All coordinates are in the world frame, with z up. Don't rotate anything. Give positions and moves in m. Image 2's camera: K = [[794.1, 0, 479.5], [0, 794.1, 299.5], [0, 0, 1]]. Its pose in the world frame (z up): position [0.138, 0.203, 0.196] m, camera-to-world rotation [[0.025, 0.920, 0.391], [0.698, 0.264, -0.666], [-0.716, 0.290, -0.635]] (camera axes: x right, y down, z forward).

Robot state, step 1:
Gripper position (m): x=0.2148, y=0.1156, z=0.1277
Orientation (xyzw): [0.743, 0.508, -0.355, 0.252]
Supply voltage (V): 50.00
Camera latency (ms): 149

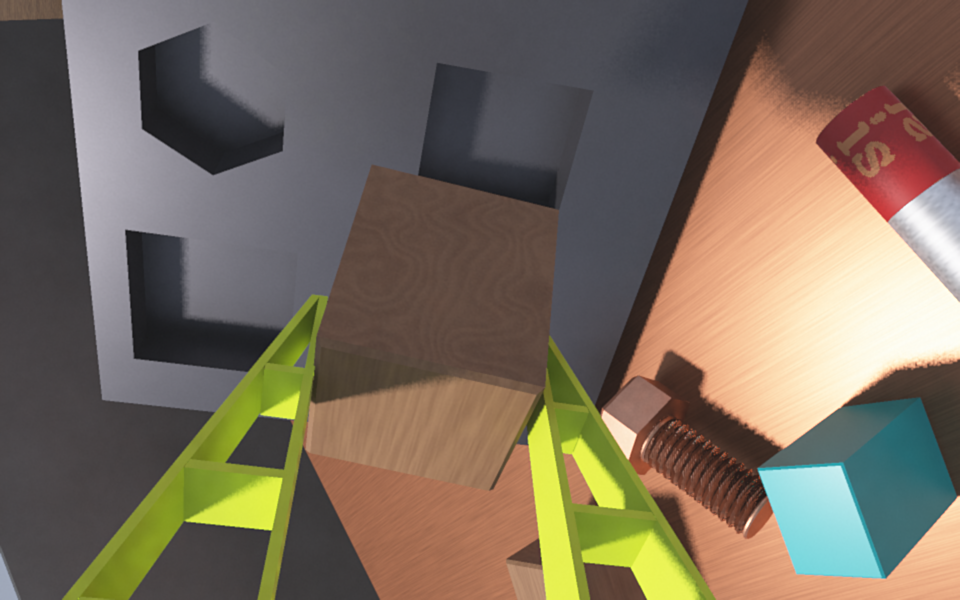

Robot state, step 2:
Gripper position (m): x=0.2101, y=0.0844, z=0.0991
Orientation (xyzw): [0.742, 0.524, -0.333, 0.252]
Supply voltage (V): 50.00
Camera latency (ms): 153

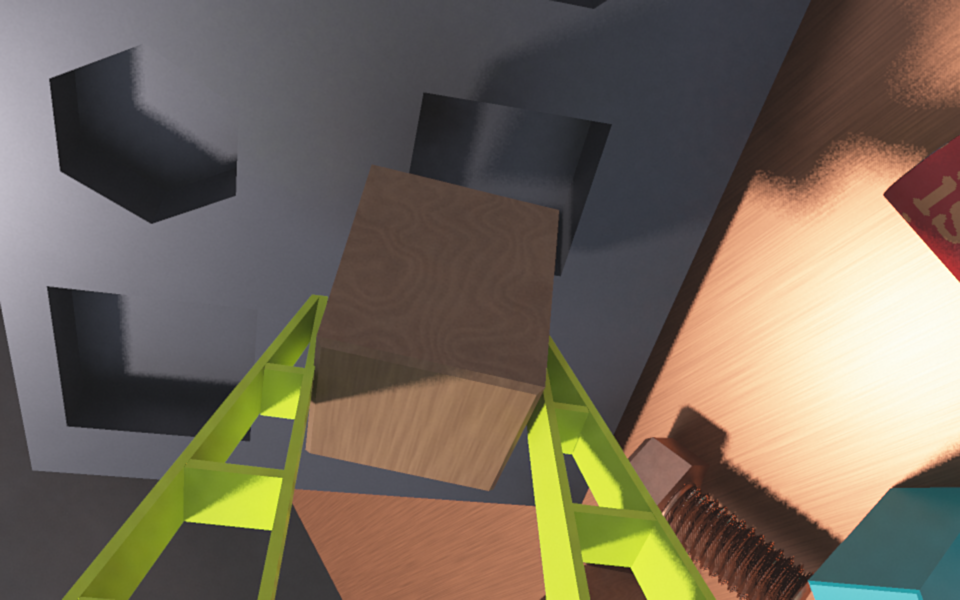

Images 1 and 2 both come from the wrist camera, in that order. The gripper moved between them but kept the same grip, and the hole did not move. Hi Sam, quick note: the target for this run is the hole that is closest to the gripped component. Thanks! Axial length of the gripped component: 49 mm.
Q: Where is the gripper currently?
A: x=0.2101, y=0.0844, z=0.0991
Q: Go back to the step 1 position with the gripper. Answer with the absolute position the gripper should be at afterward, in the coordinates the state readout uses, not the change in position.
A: x=0.2148, y=0.1156, z=0.1277
